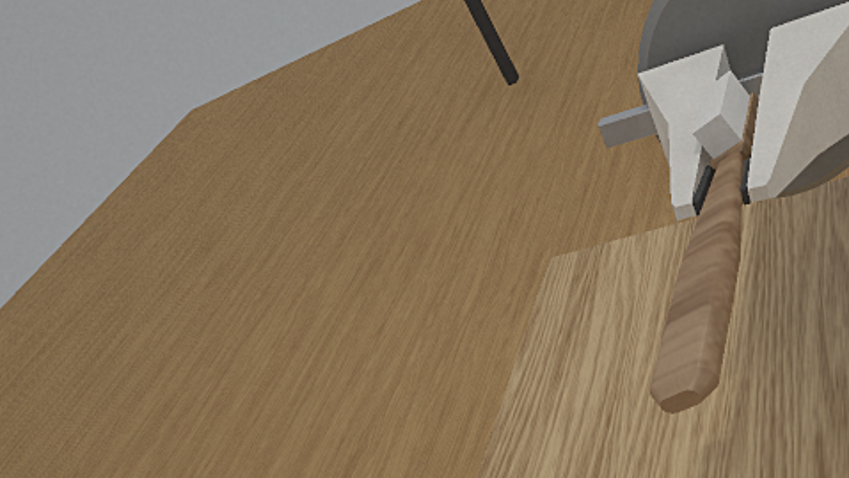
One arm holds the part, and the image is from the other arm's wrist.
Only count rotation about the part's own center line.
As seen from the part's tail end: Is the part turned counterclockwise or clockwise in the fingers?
Clockwise

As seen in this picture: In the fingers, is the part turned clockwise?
No

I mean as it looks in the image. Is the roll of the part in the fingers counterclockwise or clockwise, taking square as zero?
Counterclockwise
